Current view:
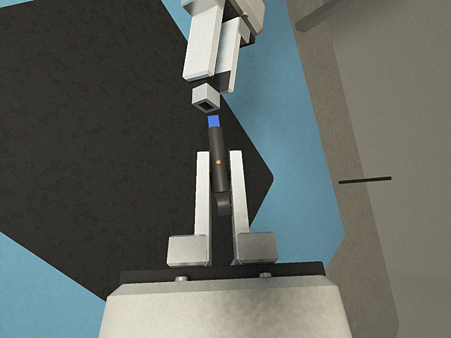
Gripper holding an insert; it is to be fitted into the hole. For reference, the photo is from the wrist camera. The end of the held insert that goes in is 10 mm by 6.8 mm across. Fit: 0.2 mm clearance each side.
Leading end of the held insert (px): (213, 119)
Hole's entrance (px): (206, 106)
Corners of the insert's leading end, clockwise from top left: (207, 116), (218, 114), (218, 122), (209, 123)
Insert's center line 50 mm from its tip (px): (222, 193)
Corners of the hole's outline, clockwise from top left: (197, 104), (205, 101), (214, 107), (206, 110)
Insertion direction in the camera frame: [0.00, -0.97, 0.24]
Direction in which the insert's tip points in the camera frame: [-0.12, -0.94, 0.31]

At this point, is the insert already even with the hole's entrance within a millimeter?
No
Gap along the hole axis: 15.9 mm
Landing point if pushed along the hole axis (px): (213, 97)

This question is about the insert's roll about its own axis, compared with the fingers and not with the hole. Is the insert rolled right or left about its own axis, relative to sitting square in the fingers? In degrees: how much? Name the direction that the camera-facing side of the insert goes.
Unclear from this view: somewhere between 23 degrees left and 8 degrees right. A closer look or another angle would help.

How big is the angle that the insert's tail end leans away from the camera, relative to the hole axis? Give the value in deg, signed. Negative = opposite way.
-5

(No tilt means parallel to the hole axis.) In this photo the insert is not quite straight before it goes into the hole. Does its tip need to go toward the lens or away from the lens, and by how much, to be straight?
Toward the lens, 5°

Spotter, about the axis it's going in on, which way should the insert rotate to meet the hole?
Counterclockwise

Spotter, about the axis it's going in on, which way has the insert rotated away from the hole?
Clockwise

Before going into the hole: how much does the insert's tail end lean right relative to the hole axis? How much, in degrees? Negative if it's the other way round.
6

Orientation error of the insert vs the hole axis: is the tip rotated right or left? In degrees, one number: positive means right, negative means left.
-6

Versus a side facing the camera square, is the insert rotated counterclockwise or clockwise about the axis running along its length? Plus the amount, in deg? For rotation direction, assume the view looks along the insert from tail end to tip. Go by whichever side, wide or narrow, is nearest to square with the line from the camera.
Can't tell exactly from this view: probably between 25 degrees clockwise and 7 degrees counterclockwise. I'd look again from closer, or from another side.

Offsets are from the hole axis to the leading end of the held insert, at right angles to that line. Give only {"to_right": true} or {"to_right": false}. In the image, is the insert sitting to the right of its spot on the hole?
{"to_right": true}

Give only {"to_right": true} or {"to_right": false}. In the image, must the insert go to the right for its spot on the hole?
{"to_right": false}

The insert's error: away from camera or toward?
Toward the camera.
